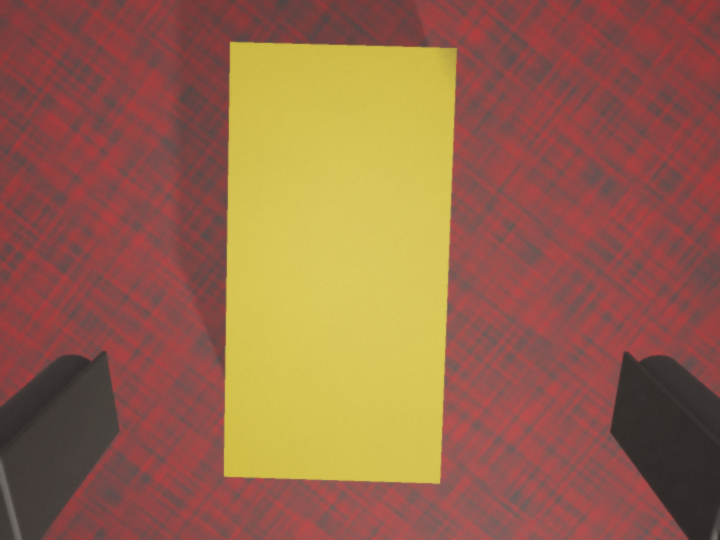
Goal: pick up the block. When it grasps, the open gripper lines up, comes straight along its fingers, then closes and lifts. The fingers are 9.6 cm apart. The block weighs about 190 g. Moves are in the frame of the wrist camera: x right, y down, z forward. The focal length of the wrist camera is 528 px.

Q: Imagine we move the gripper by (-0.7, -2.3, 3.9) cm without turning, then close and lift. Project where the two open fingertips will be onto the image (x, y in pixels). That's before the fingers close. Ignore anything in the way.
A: (154, 271) and (516, 271)

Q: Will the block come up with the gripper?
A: Yes
